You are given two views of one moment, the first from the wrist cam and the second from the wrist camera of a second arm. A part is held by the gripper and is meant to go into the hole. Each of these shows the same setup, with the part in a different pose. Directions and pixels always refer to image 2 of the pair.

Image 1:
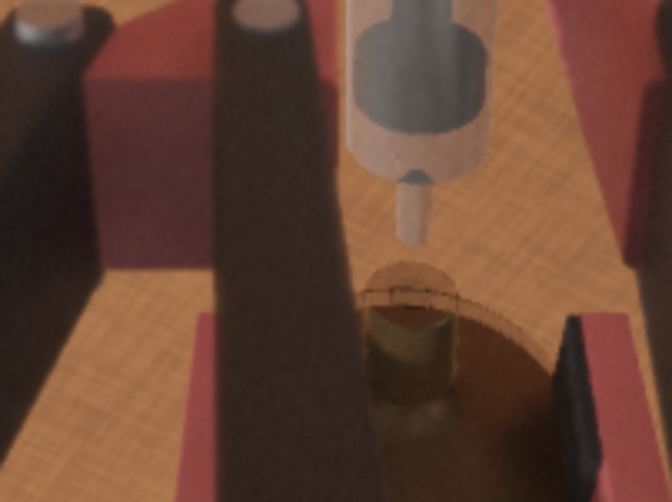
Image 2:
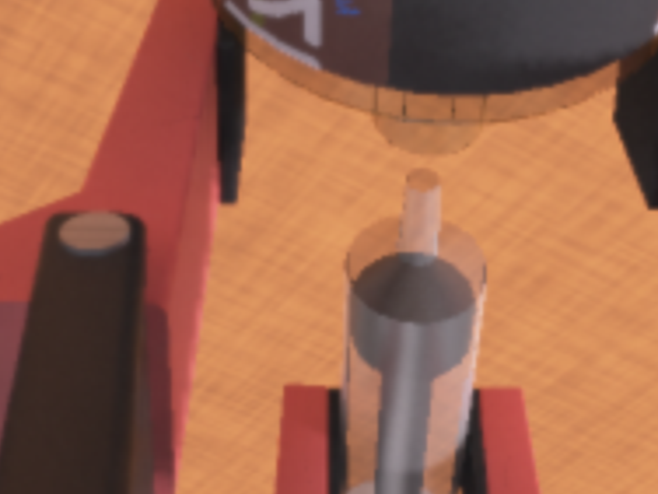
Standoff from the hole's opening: 9.5 mm

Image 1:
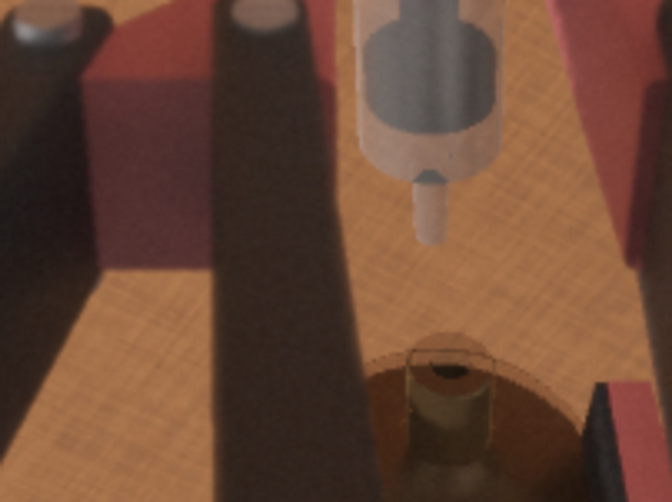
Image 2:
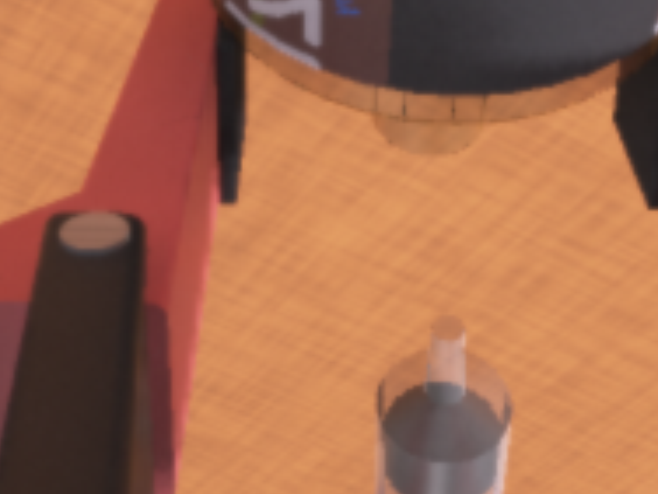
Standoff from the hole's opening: 28.5 mm

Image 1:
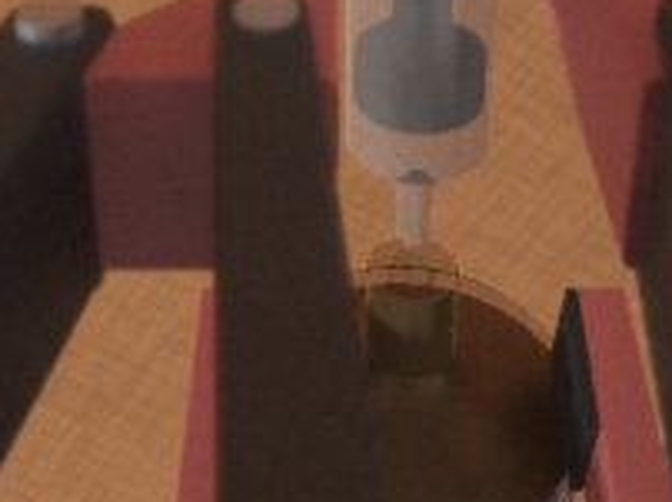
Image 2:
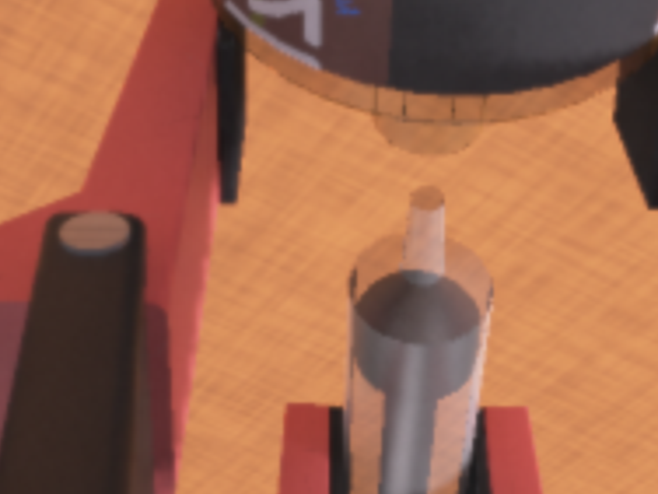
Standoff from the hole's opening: 8.7 mm

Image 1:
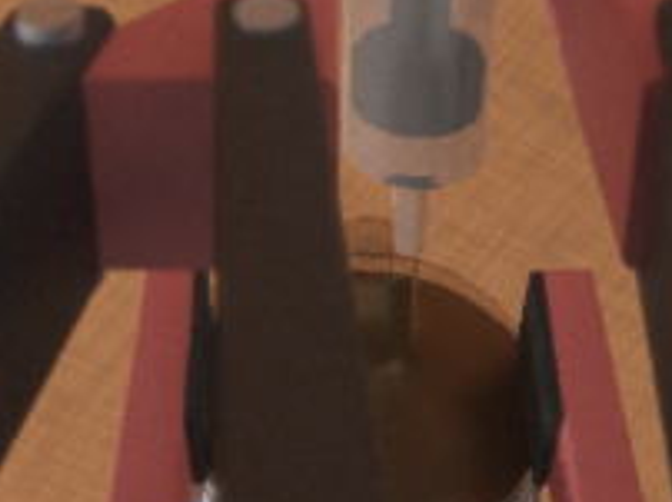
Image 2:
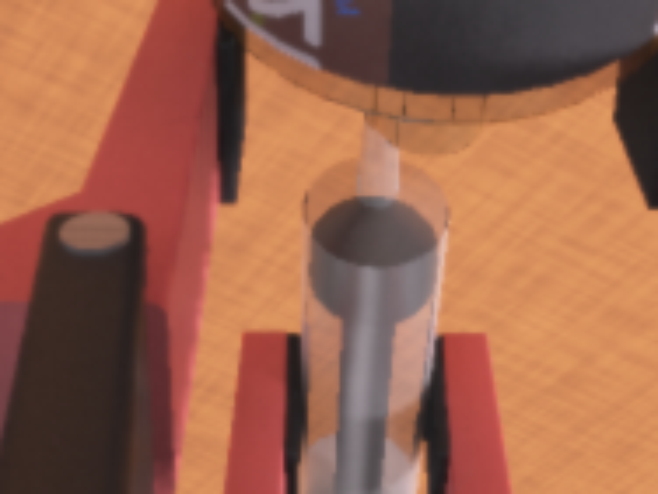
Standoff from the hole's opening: 0.2 mm
